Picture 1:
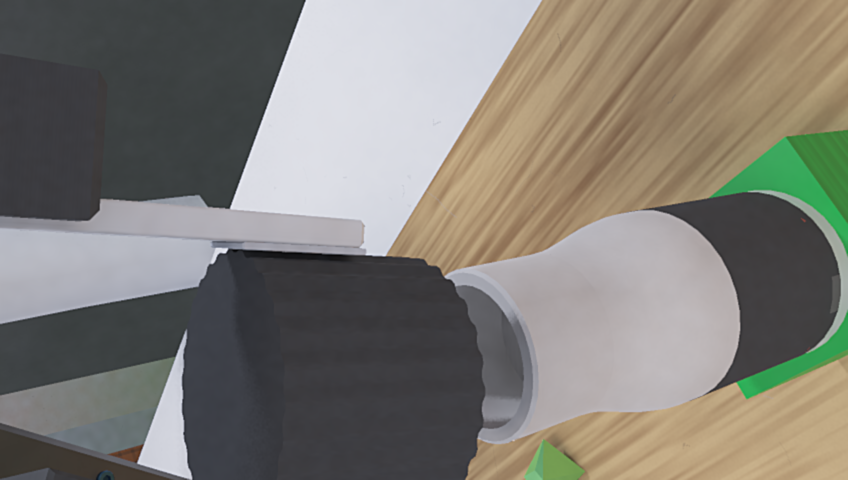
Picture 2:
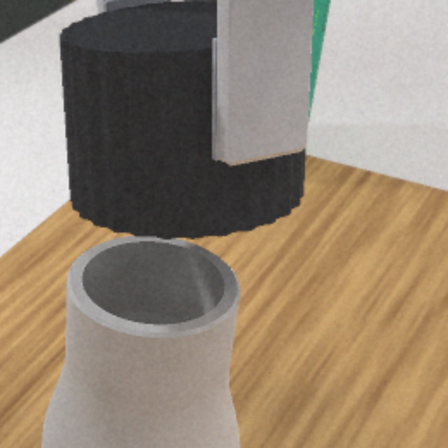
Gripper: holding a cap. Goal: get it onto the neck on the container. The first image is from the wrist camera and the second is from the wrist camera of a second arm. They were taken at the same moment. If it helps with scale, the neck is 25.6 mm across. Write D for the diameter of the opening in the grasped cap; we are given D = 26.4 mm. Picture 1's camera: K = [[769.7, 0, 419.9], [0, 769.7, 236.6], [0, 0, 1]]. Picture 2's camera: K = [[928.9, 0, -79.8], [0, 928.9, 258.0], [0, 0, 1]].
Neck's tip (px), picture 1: [473, 356]
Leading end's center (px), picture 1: [407, 380]
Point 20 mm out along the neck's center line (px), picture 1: [354, 390]
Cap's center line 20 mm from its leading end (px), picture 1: [261, 389]
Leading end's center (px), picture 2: [183, 193]
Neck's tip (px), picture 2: [152, 280]
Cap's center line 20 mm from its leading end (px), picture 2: [181, 55]
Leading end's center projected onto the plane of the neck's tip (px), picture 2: [175, 273]
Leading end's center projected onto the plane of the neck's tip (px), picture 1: [491, 356]

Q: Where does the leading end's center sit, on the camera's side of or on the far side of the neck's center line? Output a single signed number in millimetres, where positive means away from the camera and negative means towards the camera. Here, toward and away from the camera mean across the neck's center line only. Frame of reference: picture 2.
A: 2.4

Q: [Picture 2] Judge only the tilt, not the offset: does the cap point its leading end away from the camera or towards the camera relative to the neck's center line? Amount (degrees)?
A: Towards, 9.4°

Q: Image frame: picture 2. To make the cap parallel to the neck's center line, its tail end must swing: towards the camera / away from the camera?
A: Towards

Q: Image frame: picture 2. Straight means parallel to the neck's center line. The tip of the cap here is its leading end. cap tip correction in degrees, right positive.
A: -5.6

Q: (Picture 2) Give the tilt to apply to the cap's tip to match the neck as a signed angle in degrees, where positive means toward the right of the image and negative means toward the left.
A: -5.6°
